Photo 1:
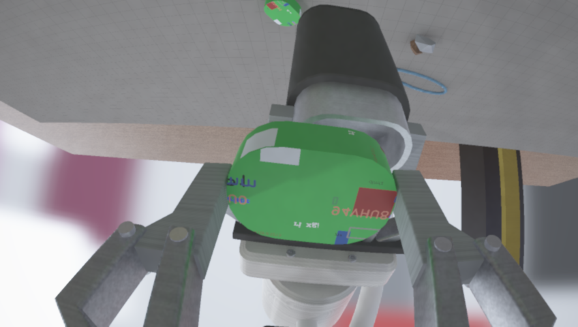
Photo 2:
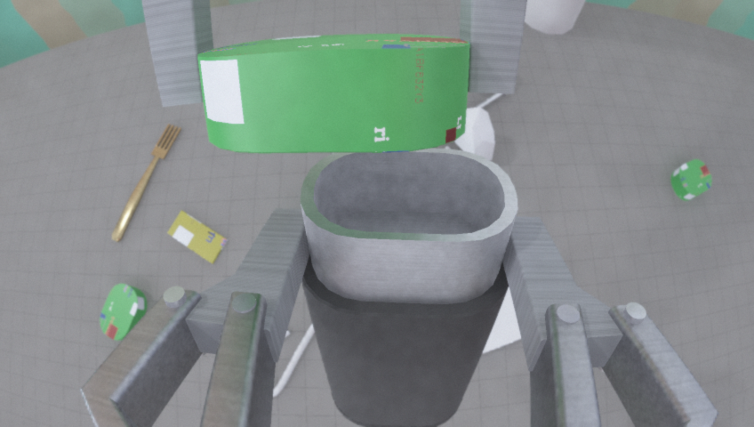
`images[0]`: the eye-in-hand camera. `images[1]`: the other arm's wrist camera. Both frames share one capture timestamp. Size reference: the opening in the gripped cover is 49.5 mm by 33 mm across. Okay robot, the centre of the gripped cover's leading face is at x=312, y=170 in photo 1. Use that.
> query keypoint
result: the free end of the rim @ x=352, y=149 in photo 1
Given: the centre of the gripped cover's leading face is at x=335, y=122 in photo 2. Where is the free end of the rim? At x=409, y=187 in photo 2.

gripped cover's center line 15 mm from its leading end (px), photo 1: x=311, y=197
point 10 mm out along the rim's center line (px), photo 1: x=353, y=168
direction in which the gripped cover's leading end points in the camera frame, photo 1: [0.07, -0.55, 0.84]
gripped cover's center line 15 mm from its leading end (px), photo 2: x=332, y=50
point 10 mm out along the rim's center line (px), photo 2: x=411, y=150
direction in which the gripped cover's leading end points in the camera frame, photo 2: [0.01, 0.88, 0.48]
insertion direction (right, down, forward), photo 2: [0.01, 0.73, 0.68]
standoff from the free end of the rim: 0.015 m
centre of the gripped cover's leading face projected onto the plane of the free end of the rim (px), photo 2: x=340, y=180
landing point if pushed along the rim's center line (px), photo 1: x=313, y=140

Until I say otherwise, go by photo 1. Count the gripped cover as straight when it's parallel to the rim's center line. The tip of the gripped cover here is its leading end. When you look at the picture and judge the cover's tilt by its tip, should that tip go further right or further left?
The tip should go further right.

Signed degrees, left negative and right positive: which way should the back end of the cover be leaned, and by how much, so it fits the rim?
-2°

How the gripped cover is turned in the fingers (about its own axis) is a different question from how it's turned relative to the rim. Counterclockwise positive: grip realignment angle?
+5°

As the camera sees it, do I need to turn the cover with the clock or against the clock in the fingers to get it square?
against

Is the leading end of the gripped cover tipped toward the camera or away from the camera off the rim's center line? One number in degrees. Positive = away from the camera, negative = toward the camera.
14

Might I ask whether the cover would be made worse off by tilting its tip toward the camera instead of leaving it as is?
No

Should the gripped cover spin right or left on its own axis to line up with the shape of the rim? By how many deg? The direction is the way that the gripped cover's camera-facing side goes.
right, 1°

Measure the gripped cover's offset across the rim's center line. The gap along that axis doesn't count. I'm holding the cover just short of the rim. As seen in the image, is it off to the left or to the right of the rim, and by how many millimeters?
To the left, 15 mm

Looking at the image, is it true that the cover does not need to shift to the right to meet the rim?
No

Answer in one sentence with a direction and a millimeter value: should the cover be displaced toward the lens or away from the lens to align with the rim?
It should be displaced 5 mm away from the lens.

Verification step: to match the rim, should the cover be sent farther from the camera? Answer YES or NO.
YES

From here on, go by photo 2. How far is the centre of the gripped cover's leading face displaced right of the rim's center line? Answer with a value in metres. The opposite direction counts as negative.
-0.016

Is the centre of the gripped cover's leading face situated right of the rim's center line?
no

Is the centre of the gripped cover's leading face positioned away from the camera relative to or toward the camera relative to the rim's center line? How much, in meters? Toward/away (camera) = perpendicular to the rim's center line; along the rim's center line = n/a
away, 0.003 m

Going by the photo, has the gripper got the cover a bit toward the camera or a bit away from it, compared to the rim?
A bit away from the camera, 3 mm.
